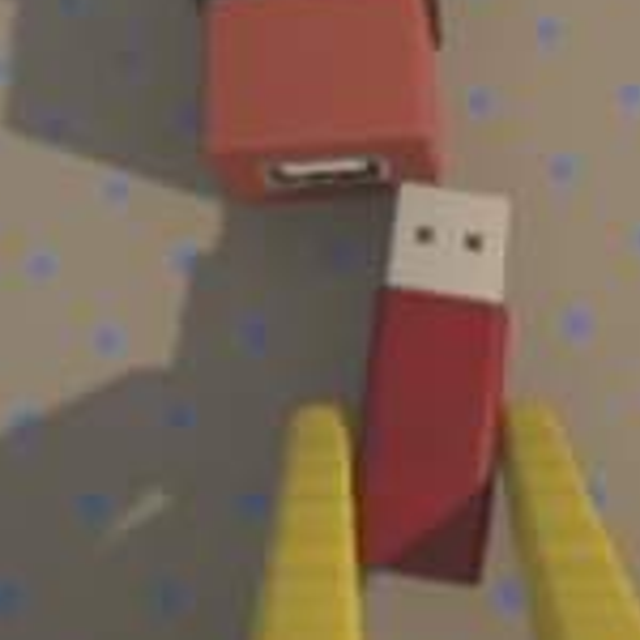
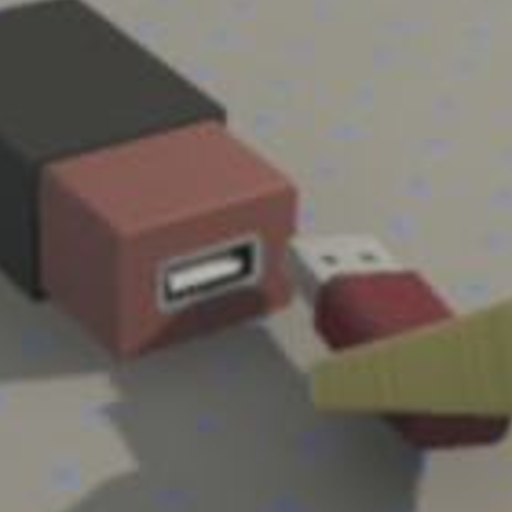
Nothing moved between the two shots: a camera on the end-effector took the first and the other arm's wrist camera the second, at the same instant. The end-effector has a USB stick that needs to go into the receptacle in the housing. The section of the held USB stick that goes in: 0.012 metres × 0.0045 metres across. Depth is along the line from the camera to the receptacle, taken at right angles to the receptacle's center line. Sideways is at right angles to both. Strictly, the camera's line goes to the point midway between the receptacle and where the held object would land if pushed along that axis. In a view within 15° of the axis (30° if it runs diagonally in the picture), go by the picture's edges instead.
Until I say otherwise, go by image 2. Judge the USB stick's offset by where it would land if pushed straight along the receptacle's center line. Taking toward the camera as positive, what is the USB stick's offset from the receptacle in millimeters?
-9.3 mm
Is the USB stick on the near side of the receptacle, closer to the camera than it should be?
No
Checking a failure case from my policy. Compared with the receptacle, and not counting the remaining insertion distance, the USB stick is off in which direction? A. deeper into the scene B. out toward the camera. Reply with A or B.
A
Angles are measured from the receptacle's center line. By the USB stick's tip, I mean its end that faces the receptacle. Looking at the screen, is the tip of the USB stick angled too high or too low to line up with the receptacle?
Too high
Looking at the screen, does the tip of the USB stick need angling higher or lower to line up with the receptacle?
Lower
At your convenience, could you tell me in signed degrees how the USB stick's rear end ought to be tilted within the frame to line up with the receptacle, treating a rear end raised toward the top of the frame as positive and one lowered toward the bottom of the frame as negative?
+8°
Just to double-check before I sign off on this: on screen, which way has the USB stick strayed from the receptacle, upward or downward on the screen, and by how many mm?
Upward, 10.8 mm
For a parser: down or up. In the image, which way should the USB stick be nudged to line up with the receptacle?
down
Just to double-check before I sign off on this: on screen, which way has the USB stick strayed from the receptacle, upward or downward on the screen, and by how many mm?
Upward, 10.8 mm
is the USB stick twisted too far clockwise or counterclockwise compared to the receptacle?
clockwise
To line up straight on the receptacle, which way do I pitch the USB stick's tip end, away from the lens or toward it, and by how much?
Toward the lens, 6°
